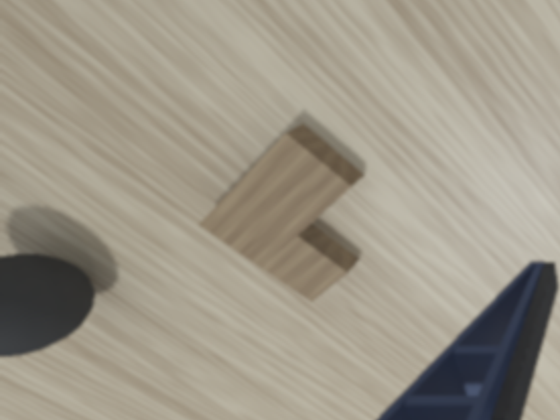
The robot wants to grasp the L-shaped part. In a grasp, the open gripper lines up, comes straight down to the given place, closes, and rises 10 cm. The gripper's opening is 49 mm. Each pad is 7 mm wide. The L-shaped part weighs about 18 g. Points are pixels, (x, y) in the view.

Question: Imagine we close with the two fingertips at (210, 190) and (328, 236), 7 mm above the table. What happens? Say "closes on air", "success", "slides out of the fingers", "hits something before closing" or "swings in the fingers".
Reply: success
